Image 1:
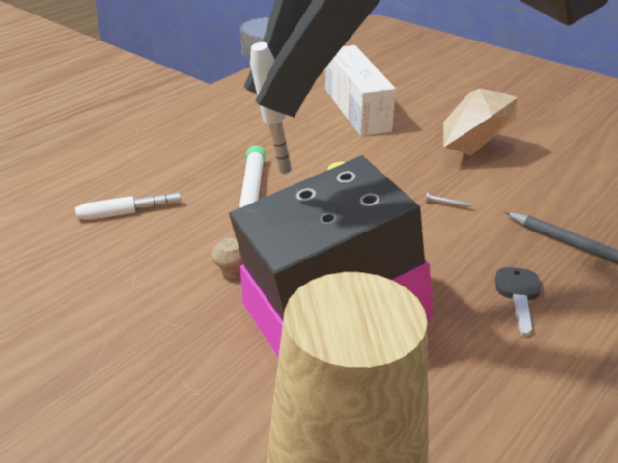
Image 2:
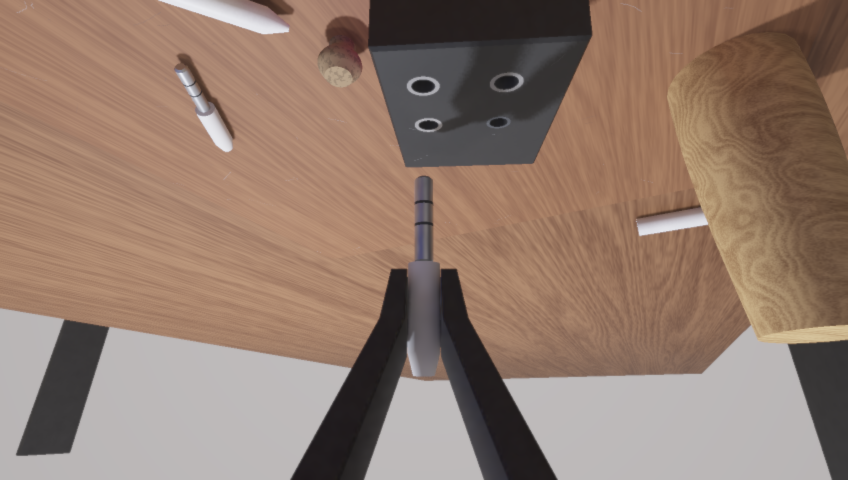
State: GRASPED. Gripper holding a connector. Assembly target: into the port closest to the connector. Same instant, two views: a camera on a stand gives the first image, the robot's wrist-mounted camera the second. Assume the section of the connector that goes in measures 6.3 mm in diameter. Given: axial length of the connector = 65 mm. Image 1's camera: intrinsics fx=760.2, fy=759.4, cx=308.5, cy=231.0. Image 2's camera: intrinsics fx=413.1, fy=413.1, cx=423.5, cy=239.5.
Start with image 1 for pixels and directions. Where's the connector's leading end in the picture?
(285, 171)
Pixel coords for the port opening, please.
(305, 194)
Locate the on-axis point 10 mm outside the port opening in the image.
(302, 178)
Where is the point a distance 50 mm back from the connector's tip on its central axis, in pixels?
(266, 78)
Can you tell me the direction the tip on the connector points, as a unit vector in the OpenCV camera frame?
[0.15, 0.76, 0.63]
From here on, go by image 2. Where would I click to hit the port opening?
(428, 125)
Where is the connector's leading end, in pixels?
(423, 178)
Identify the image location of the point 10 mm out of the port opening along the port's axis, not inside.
(428, 152)
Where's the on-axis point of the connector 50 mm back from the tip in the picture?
(423, 325)
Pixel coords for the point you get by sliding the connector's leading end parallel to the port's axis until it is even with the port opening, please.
(423, 134)
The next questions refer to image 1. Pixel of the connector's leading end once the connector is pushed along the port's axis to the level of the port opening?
(291, 197)
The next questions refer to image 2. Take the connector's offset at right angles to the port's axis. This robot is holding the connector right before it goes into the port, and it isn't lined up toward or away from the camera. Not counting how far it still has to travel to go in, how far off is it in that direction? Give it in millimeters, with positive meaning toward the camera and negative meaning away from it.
-7.1 mm
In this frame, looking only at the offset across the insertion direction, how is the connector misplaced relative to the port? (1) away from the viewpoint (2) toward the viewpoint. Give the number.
1
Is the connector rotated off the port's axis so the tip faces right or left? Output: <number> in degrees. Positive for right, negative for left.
0
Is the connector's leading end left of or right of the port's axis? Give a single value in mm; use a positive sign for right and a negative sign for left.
-1.6
